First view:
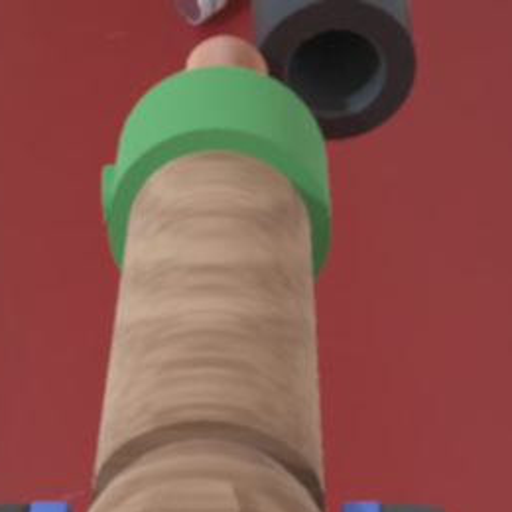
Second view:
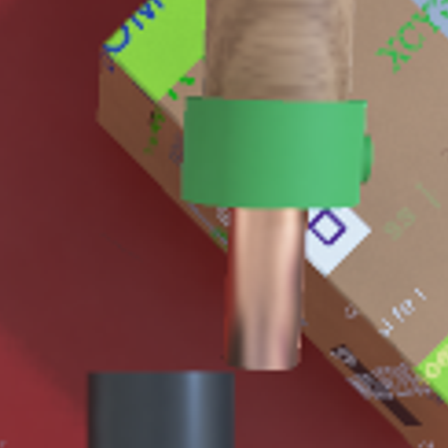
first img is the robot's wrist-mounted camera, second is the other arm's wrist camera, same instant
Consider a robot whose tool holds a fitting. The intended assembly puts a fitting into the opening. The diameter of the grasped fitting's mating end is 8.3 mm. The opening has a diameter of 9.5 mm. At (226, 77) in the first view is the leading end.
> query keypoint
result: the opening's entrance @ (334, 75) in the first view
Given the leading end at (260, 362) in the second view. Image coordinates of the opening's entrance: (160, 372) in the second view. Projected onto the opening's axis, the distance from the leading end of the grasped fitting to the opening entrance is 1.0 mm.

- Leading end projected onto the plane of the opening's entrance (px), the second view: (260, 372)
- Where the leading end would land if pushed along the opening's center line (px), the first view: (226, 70)
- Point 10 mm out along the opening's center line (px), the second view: (161, 280)
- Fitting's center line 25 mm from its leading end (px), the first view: (220, 217)
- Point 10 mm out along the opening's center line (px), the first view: (339, 146)

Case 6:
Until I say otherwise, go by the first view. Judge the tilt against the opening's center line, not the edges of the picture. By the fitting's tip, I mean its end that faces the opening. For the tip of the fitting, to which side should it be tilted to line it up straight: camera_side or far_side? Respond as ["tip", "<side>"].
["tip", "camera_side"]

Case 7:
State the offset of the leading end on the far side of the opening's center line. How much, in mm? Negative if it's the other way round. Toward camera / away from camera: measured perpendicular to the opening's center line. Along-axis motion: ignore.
-1

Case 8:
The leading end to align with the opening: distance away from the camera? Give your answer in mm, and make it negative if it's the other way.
1
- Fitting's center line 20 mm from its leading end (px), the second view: (271, 174)
